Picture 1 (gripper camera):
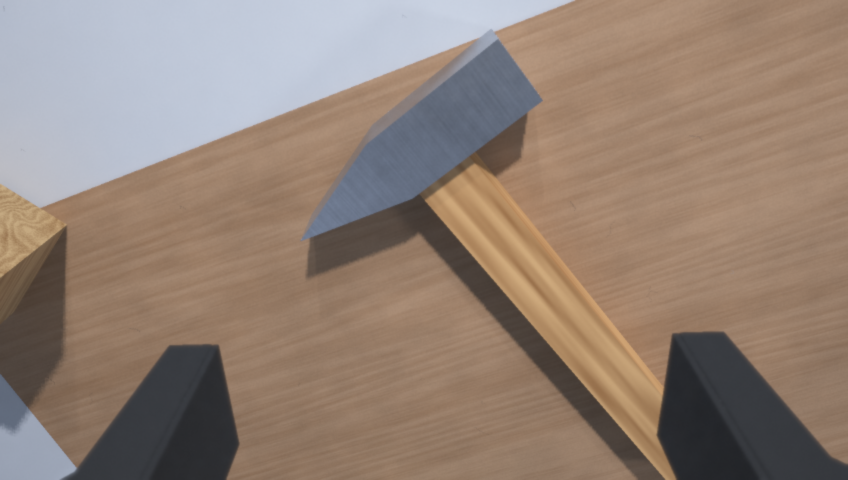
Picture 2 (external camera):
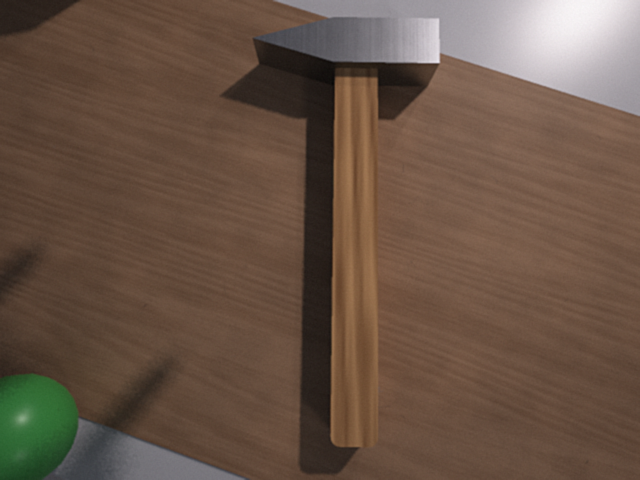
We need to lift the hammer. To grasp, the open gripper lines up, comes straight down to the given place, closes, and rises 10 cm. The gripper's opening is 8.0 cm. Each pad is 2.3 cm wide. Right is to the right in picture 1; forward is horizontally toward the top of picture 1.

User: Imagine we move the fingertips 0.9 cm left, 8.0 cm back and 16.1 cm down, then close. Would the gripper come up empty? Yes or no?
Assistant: Yes

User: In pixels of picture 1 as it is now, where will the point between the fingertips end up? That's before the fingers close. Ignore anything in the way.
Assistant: [416, 306]

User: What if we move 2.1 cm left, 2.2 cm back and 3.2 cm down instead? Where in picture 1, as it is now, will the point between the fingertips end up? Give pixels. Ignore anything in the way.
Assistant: [355, 379]
